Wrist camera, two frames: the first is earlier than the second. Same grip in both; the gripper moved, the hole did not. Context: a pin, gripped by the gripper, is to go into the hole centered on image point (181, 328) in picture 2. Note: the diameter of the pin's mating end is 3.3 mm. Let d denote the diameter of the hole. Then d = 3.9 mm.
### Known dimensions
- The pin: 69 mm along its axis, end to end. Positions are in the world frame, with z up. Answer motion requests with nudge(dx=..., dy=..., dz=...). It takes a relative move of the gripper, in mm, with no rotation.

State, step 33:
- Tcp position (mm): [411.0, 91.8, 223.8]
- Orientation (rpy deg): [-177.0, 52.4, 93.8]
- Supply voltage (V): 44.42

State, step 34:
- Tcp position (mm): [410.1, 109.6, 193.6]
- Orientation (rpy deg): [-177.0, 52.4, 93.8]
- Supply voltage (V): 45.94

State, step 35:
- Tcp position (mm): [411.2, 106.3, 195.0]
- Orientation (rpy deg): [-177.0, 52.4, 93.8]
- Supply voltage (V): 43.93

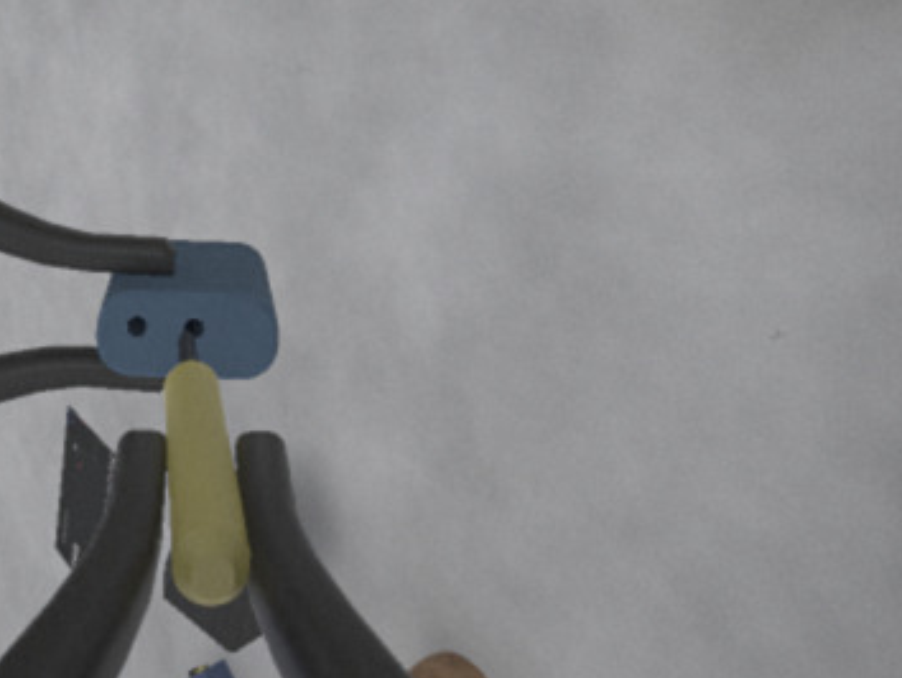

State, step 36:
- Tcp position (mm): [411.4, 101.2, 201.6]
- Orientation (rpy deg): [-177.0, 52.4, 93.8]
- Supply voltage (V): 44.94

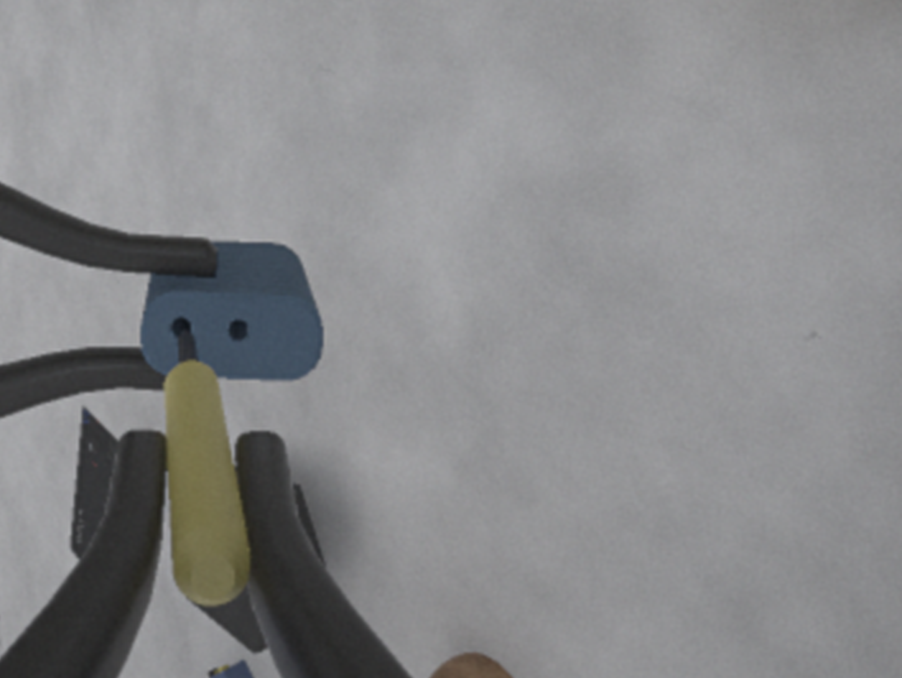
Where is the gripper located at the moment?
[411.4, 101.2, 201.6]
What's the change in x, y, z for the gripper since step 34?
[1.3, -8.4, 8.0]
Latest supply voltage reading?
44.94 V
